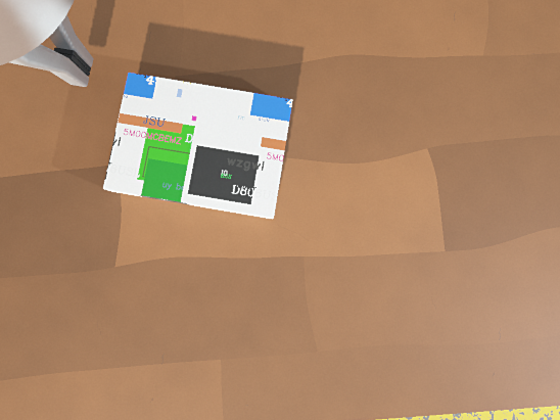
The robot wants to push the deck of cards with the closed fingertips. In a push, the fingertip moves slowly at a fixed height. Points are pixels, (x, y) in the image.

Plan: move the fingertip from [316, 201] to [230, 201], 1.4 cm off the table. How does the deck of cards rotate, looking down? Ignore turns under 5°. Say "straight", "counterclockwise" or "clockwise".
clockwise
